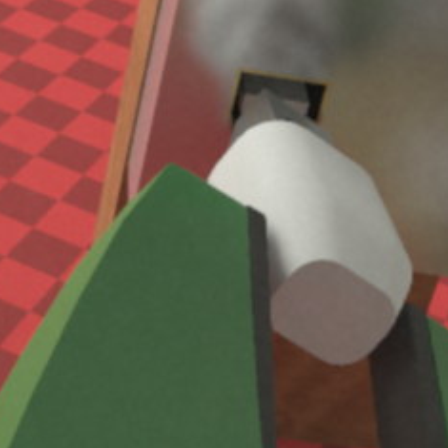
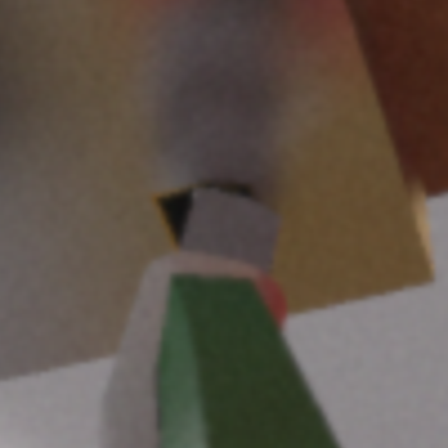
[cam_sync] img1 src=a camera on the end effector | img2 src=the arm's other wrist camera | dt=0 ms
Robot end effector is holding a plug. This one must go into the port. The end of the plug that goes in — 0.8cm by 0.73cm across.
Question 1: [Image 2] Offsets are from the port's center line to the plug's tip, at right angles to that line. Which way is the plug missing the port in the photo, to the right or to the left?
It's missing it to the right.
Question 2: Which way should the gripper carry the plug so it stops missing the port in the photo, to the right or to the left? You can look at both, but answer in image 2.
It should carry it to the left.
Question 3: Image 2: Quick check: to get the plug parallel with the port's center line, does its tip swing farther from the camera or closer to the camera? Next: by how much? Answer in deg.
1° farther
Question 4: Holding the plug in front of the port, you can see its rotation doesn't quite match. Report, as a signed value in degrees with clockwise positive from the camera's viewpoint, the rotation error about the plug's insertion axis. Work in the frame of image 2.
+27 degrees
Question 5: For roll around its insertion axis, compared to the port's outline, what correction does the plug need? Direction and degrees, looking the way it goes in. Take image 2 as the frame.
Counterclockwise 27°
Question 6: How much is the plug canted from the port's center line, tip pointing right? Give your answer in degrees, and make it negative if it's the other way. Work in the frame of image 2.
8
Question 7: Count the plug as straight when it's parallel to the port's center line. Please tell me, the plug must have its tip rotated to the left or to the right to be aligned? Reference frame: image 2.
To the left.
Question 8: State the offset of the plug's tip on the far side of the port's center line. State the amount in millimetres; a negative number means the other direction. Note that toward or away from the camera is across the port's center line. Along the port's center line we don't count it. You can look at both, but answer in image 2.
-0.7
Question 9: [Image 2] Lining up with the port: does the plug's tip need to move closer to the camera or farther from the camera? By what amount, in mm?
0.7 mm farther
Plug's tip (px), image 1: (272, 137)
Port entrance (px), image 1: (275, 112)
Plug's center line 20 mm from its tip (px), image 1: (305, 235)
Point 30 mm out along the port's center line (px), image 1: (308, 307)
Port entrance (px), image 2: (215, 225)
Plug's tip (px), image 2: (235, 231)
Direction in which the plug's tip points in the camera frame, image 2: [0.25, -0.63, 0.74]
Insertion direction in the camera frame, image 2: [0.12, -0.62, 0.77]
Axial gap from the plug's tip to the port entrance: 1.6 mm
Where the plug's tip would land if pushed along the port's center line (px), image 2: (235, 219)
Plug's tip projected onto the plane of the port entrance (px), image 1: (271, 128)
